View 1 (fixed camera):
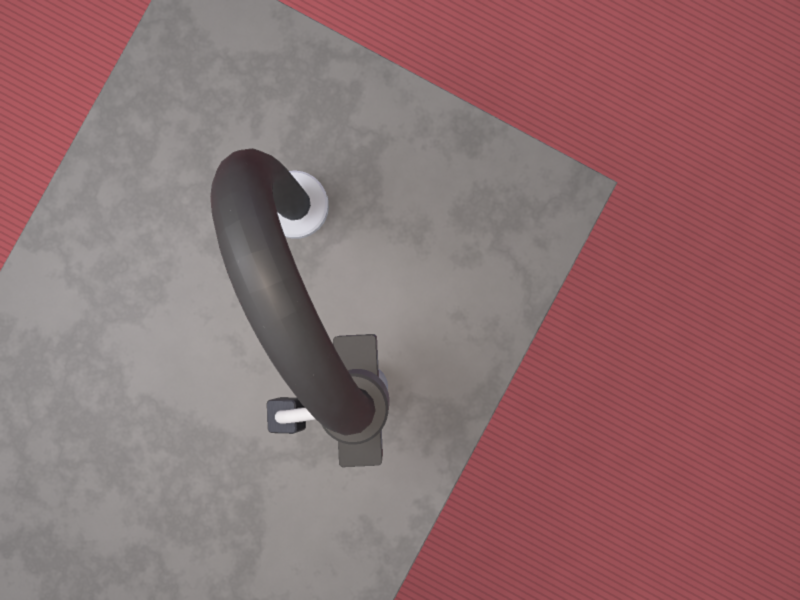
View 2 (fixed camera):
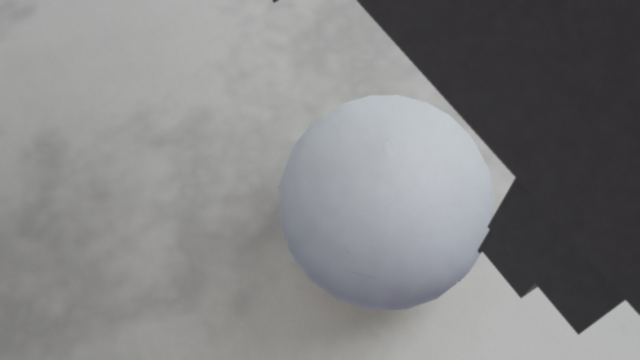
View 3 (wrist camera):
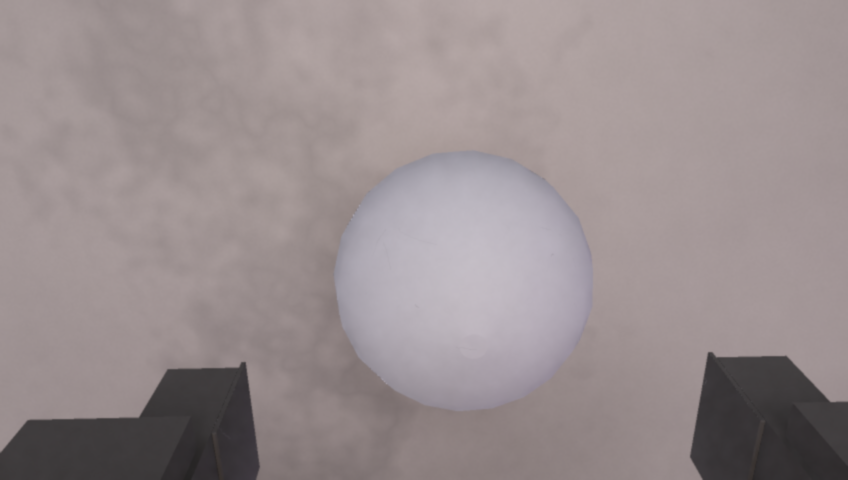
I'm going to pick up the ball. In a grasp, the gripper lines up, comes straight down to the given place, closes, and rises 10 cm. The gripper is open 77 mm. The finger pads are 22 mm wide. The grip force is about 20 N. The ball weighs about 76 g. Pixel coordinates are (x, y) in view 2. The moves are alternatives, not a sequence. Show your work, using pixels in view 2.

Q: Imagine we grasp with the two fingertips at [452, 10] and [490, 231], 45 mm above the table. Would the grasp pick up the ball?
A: Way in: a finger hits the ball at [455, 221].
Answer: No

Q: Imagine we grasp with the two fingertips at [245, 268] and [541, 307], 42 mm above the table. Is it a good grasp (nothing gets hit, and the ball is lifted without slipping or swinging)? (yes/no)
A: Way in: clear.
The fingers overlap it by 15 mm from their tips.
They meet a corner or a slope.
That's too steep for friction to hold.
Answer: no
